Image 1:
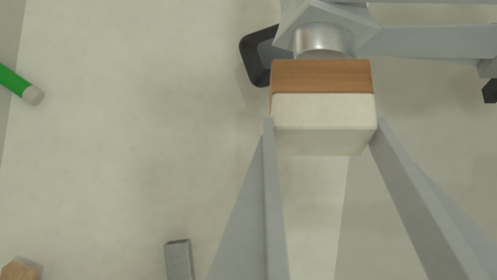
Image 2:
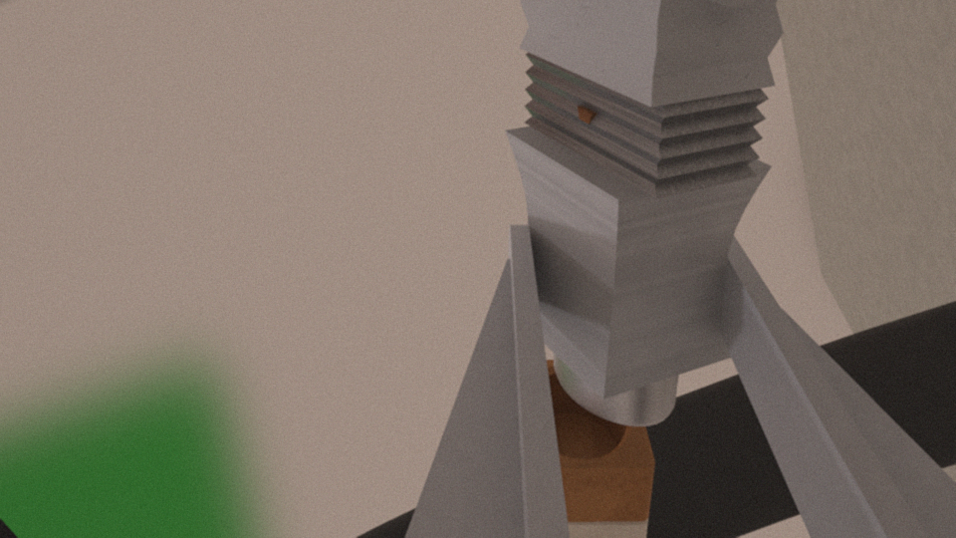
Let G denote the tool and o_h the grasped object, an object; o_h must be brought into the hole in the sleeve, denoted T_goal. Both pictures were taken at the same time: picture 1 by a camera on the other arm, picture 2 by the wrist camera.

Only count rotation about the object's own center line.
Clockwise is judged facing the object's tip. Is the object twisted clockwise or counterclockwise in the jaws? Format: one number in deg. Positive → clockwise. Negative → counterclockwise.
26.8
